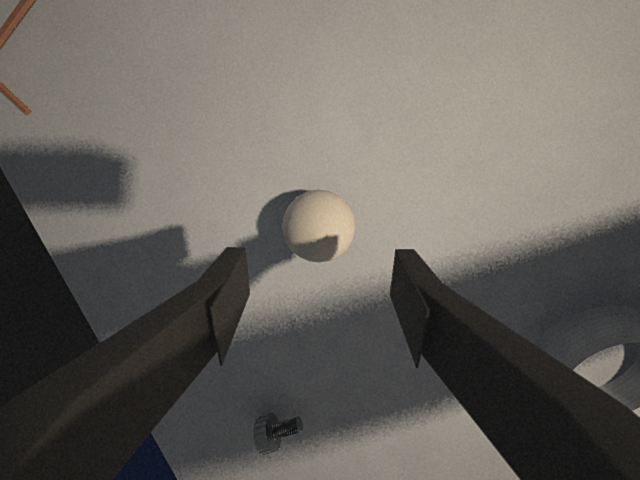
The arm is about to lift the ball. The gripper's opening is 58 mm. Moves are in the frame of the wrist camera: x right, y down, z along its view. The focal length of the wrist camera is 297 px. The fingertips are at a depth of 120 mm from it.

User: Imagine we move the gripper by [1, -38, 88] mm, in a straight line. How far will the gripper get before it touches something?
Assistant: About 78 mm

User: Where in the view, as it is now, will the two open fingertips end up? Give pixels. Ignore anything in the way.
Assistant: [279, 203] and [362, 204]
